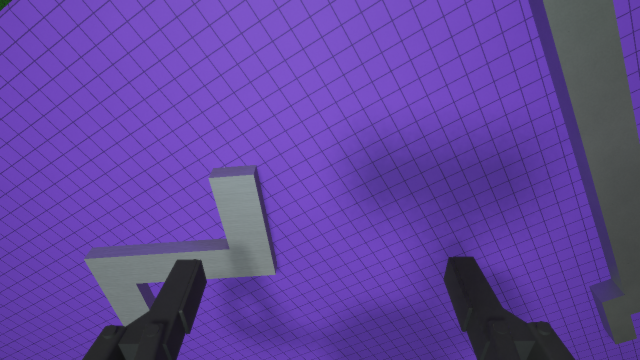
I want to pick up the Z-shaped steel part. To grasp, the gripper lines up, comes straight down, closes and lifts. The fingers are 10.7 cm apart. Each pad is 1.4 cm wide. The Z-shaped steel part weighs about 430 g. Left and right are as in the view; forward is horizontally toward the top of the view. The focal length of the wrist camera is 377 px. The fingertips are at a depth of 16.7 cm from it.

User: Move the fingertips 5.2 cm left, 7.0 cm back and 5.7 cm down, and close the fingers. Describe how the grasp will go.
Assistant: A finger hits the Z-shaped steel part on the way in.
